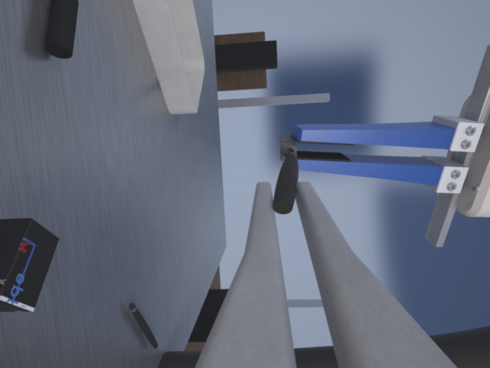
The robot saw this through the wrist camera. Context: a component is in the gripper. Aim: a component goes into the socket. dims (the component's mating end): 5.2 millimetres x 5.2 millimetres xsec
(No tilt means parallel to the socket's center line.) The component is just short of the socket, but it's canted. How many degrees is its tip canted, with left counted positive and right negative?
-4°
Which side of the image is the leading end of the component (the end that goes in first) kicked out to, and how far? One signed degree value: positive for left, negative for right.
-4°
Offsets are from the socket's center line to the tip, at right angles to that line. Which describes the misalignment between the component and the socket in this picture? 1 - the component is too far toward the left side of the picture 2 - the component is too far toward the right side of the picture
2
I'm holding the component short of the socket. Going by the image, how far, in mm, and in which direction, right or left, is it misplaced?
1.5 mm, right
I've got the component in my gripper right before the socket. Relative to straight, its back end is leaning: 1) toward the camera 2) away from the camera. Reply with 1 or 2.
1
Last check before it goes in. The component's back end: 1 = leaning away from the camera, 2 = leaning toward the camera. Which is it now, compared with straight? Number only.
2
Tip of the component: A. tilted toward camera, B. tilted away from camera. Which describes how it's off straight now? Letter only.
B
